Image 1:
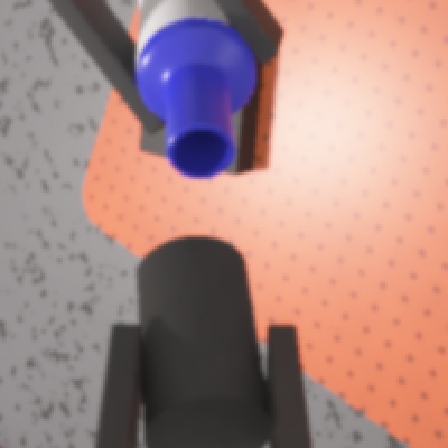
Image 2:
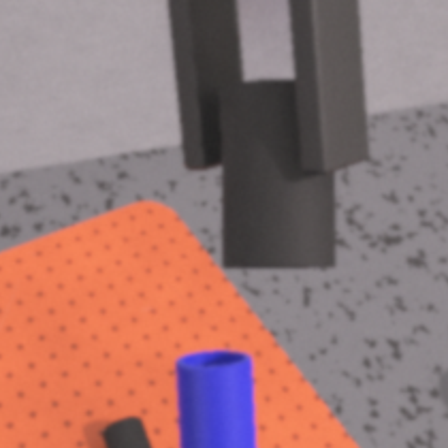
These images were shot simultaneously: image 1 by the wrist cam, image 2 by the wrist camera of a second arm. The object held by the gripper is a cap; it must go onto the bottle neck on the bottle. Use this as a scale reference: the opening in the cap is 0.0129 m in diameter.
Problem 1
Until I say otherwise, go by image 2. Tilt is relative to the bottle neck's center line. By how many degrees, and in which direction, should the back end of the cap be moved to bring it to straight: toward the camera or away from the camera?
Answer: 8°, toward the camera

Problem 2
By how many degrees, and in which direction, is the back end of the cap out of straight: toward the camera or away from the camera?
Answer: 8°, away from the camera

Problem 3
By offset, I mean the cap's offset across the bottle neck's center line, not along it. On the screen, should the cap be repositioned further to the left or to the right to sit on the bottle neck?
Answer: It should be repositioned further to the left.

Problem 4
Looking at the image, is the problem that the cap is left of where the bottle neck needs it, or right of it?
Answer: It's right of it.

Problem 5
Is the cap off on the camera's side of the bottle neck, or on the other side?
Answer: the other side

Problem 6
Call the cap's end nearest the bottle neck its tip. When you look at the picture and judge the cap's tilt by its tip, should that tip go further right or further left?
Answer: The tip should go further right.

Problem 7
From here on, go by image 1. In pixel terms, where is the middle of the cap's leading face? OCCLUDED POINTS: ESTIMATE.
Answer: (191, 271)

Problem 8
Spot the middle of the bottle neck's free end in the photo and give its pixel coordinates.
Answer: (201, 152)

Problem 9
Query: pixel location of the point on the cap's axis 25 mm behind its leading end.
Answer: (206, 417)

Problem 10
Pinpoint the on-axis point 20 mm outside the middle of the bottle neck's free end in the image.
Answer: (206, 236)

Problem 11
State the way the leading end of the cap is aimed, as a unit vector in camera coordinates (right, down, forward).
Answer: [-0.09, -0.56, 0.83]

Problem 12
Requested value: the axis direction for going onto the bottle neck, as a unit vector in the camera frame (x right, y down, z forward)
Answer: [-0.04, -0.43, 0.90]

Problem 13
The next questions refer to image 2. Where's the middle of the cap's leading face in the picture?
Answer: (278, 268)

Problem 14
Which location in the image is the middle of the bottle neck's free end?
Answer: (213, 358)

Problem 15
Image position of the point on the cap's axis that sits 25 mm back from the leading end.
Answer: (277, 106)

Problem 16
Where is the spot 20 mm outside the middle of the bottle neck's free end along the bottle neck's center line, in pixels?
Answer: (206, 219)

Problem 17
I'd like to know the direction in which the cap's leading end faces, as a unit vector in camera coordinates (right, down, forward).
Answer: [0.00, 1.00, -0.09]

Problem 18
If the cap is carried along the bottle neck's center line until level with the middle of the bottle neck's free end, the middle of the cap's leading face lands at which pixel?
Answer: (282, 339)

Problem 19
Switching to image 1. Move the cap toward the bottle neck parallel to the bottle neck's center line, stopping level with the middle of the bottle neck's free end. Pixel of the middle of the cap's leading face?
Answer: (189, 225)
